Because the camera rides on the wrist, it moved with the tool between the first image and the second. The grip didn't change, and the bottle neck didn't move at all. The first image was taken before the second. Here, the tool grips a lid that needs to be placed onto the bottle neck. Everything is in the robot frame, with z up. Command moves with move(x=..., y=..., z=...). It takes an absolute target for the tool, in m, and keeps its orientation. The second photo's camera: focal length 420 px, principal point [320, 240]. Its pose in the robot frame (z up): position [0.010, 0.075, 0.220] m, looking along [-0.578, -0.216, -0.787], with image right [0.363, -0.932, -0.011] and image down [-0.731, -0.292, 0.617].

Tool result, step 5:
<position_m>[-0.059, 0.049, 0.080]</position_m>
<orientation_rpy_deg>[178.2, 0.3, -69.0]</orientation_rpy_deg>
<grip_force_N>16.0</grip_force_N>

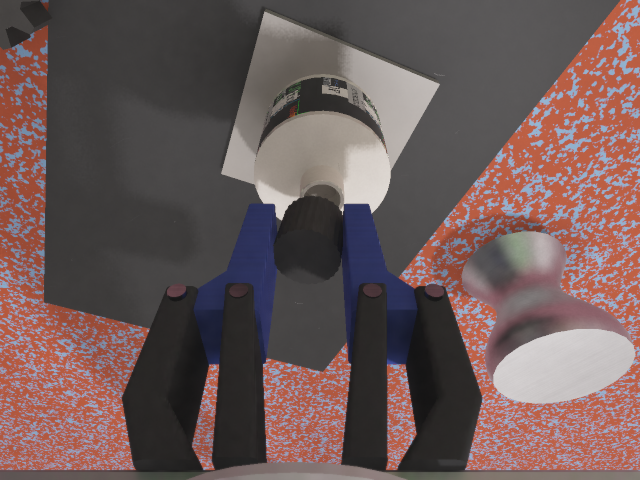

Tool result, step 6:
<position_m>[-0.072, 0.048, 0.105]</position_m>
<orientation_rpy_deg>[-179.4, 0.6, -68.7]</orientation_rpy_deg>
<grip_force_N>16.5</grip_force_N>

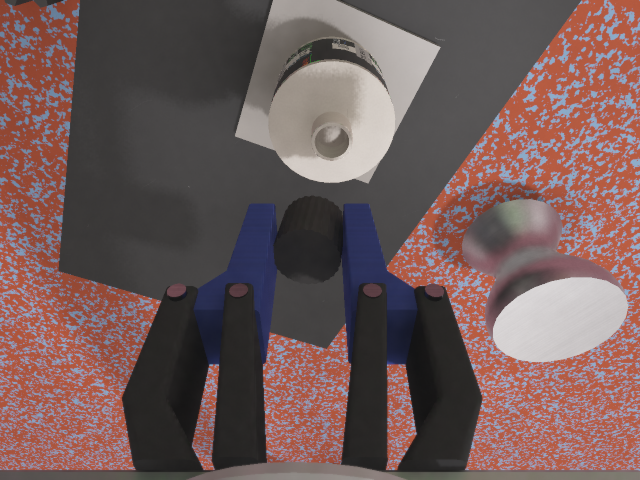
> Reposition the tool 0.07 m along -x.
move(x=-0.142, y=0.048, z=0.105)
